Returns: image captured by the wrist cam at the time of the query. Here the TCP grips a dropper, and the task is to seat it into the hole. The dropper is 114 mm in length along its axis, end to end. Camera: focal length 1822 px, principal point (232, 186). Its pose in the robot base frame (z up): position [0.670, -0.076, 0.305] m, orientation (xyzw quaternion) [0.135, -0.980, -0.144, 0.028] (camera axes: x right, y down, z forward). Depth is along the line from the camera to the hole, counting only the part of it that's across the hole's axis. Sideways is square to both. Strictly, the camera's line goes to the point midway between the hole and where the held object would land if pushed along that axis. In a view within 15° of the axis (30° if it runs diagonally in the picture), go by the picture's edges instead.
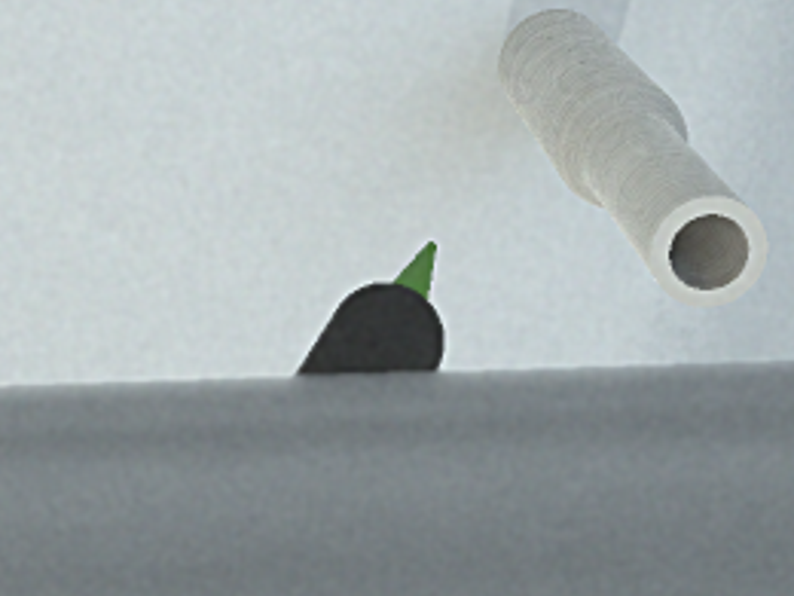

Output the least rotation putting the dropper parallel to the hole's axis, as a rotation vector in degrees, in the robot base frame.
[-4, -14, 0]
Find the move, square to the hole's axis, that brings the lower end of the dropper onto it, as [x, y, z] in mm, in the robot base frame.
[-38.1, -0.6, 0.0]
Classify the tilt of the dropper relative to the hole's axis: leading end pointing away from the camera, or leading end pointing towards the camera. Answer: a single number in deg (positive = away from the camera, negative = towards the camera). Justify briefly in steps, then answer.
Leading end at (431, 246)
30 mm back along its center line: (399, 312)
If it were straight, that would be at (472, 356)
The difference has a component of 70.9 px towards the camera
At about 10.59 px/mm, that's 70.9 / 10.59 = 6.7 mm
Its tail end leans asin(6.7 / 30) = 13° that way, so its leading end points away from the camera
Answer: 13
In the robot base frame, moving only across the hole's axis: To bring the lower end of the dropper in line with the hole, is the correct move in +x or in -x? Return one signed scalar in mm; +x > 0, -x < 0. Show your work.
Move right ≈ 25.7 mm, along [-0.66, -0.75, 0.00]
Move away from the camera ≈ 28.1 mm, along [-0.75, 0.66, 0.00]
x: 25.7 × -0.66 + 28.1 × -0.75 = -38.0 mm
Answer: -38.0
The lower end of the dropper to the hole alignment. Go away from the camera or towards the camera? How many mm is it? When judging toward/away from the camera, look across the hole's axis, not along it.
28.1 mm away
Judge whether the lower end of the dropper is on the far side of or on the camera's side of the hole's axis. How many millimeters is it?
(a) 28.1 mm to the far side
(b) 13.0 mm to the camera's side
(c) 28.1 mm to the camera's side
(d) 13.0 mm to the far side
c
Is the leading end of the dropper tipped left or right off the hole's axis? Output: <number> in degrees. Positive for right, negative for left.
6
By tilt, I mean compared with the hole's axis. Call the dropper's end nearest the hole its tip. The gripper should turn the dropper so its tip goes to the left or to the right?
So the tip goes to the left.
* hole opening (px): (709, 252)
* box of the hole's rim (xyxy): [669, 214, 749, 289]
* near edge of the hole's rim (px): (690, 220)
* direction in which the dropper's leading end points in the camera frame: [0.20, -0.16, 0.97]
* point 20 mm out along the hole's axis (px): (758, 312)
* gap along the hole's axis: 26.3 mm
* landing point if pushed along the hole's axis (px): (404, 175)
